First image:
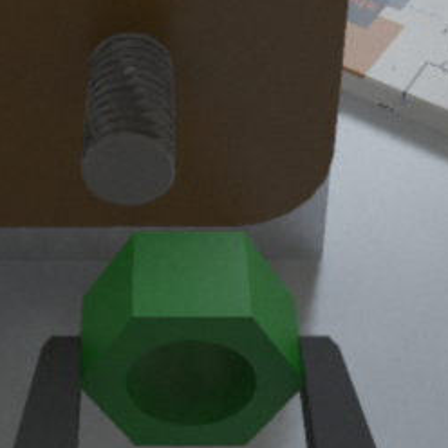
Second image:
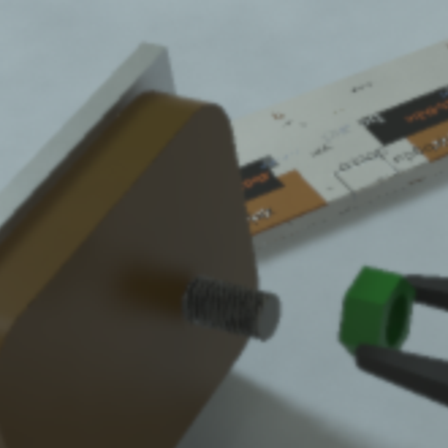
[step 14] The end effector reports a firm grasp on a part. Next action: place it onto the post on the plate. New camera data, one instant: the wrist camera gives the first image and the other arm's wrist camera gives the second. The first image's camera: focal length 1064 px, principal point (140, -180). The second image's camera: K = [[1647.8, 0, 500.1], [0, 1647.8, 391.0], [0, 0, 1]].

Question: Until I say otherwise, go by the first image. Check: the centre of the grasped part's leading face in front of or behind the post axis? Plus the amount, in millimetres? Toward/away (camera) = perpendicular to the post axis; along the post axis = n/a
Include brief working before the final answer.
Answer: The first image: leading end at (187, 294), post at (128, 172)
The second image: leading end at (356, 310), post at (270, 317)
Let g be the gap along the axis, d the offset away from the first image's camera, and s the offset to the right in the first image
s ≈ 5.6 mm
In the first image it looks 10.1 mm out along the axis: 0.71 g + 0.7 d - 0.02 s = 10.1
In the second image it looks -5.3 mm across the axis (down is positive): 0.69 d - 0.72 s = -5.3
Solving: g = 16.2 mm, d = -1.8 mm
So: 1.8 mm in front
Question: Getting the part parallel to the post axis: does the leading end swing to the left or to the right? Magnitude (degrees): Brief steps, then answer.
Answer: Leading end at (187, 294)
10 mm back along its center line: (191, 401)
If it were straight, that would be at (191, 401)
The difference has a component of 0.0 px to the left
At about 12.61 px/mm, that's 0.0 / 12.61 = 0.0 mm
Its back end leans asin(0.0 / 10) = 0° that way
So: 0°
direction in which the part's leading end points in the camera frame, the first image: [0.01, -0.45, 0.89]
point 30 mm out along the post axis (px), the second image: (411, 352)
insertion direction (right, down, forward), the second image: [-0.93, -0.23, 0.27]
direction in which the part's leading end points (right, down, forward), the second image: [-0.93, -0.23, 0.27]
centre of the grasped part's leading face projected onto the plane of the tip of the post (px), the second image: (281, 292)
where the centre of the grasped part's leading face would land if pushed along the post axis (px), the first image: (182, 159)
